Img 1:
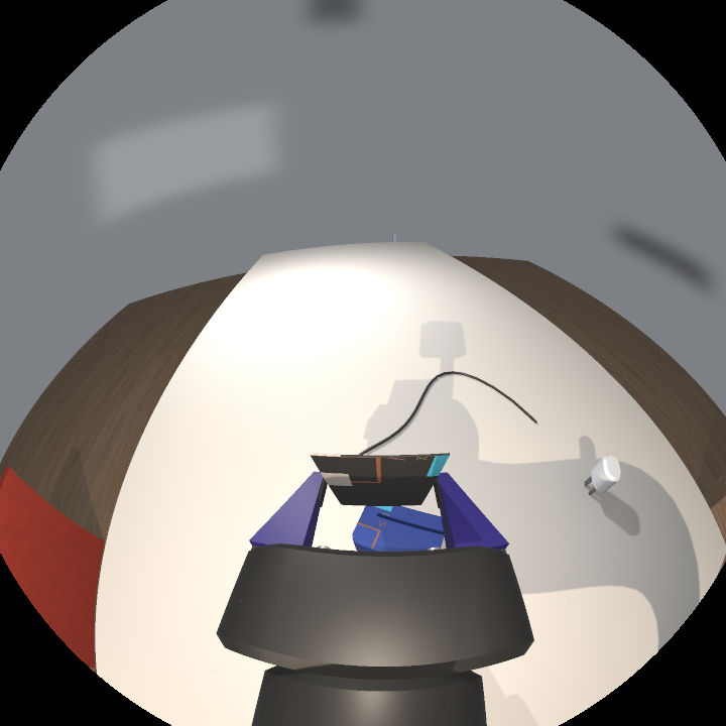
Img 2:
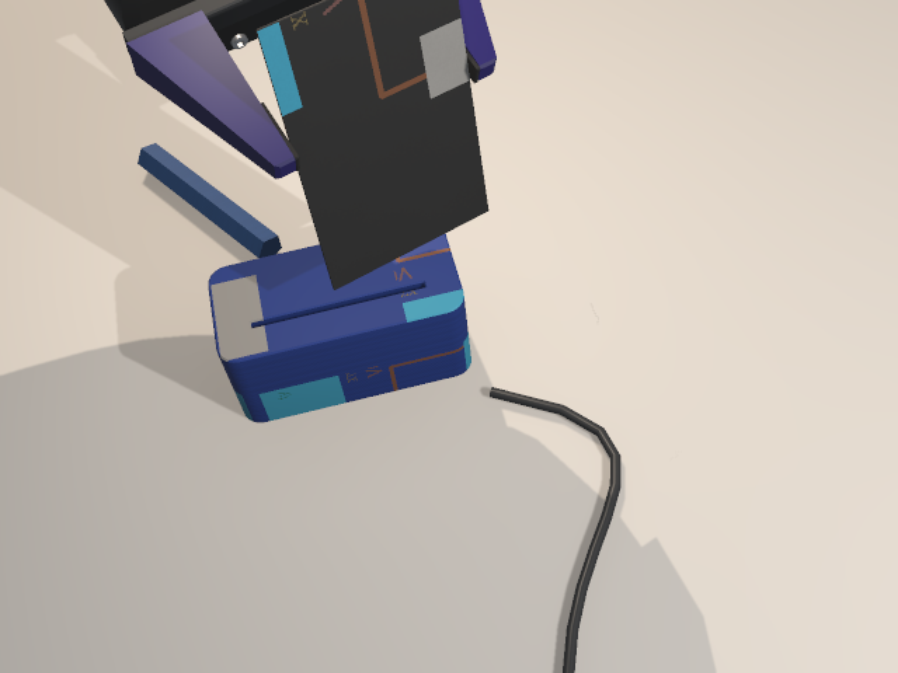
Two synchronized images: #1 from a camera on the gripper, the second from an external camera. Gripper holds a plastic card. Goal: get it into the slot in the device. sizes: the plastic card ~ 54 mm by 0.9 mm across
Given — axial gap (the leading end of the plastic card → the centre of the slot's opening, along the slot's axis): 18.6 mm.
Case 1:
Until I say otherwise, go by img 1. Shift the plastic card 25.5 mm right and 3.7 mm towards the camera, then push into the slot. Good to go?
Not yet. Swing the plastic card's top 8 degrees away from the camera, pivoting on its bottom. Twist it 19 degrees clockwise, as seen from its top. Then make that move, and slide it straight in.
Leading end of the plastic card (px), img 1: (381, 505)
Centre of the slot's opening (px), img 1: (413, 525)
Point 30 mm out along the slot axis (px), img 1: (419, 512)
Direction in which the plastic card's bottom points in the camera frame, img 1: [0.06, 0.70, 0.71]
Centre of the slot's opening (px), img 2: (338, 304)
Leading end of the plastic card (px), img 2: (412, 249)
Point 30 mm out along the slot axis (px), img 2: (321, 241)
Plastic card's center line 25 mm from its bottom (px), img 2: (398, 184)
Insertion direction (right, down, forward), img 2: [0.09, 0.58, 0.81]
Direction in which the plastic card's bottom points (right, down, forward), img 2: [0.14, 0.68, 0.72]
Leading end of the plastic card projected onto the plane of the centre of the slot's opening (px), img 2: (419, 288)
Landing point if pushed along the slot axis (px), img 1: (380, 514)
